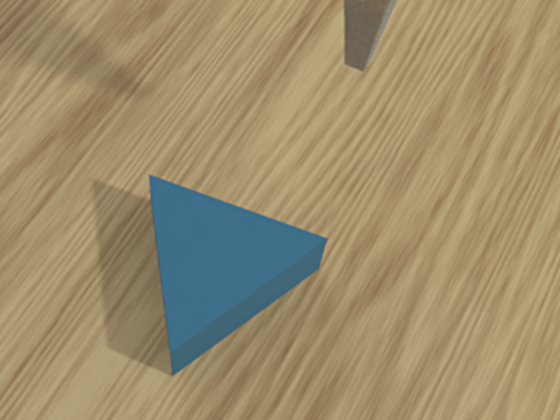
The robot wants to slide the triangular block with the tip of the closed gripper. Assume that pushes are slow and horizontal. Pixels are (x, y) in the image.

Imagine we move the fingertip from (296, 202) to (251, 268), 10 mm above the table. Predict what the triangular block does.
It slides, and turns clockwise by about 20° (seen from above).
